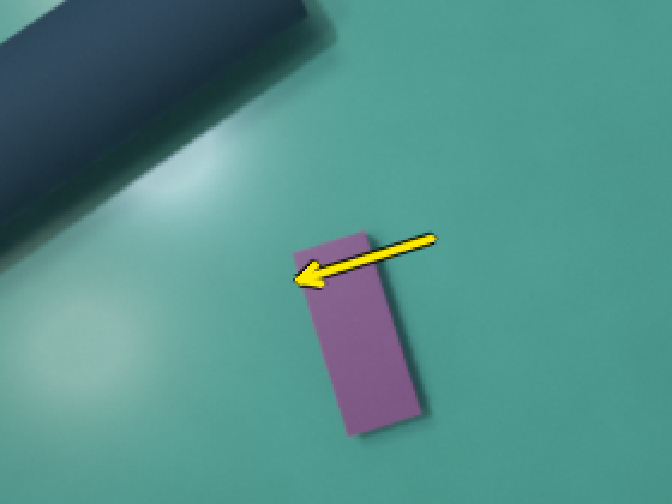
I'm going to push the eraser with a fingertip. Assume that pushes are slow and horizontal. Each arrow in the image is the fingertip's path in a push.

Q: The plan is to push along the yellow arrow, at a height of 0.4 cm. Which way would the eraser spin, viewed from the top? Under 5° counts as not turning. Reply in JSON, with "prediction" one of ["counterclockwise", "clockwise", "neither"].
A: {"prediction": "counterclockwise"}
